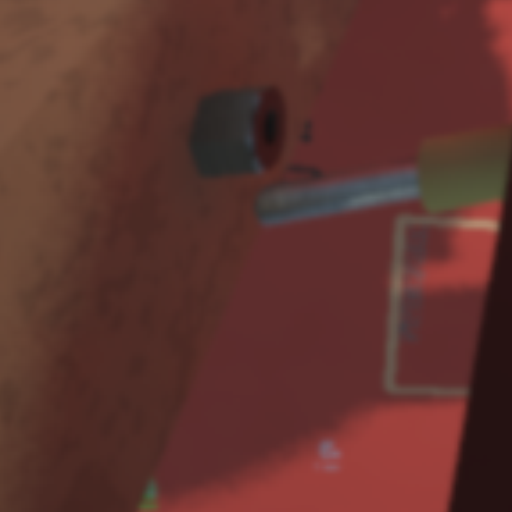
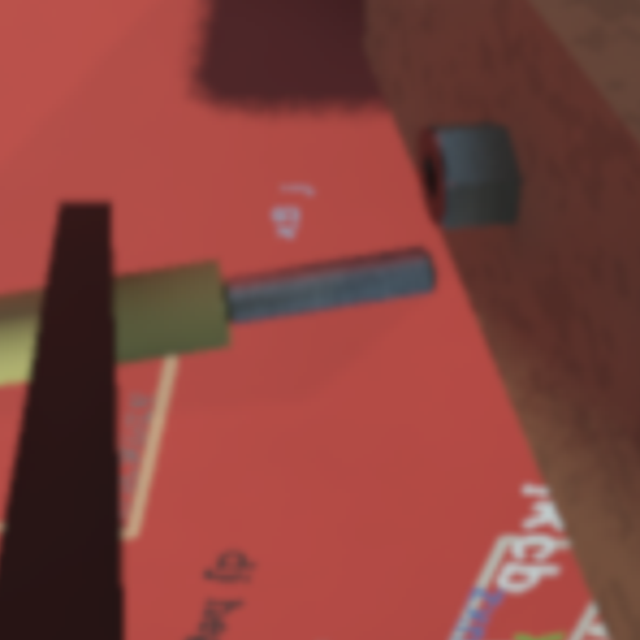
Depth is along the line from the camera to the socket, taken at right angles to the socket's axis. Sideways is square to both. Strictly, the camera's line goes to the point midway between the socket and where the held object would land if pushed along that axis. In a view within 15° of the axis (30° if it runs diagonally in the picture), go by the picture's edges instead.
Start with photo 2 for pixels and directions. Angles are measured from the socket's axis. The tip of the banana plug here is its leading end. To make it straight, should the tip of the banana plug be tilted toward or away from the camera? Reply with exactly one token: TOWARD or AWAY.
AWAY
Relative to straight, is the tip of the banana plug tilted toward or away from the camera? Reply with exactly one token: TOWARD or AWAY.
TOWARD
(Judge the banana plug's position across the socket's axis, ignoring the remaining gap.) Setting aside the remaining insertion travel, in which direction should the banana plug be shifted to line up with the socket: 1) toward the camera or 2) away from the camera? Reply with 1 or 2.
2
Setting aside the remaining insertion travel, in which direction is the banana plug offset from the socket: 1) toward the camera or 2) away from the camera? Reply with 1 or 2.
1
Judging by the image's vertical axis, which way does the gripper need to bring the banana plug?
Up
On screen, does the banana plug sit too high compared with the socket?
No
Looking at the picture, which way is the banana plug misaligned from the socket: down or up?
Down
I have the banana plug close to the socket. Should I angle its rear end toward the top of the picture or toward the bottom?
Top
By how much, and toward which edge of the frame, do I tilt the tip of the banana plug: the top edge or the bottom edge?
5° toward the bottom edge
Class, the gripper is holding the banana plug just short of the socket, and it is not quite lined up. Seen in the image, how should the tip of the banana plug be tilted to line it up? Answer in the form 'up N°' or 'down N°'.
down 5°
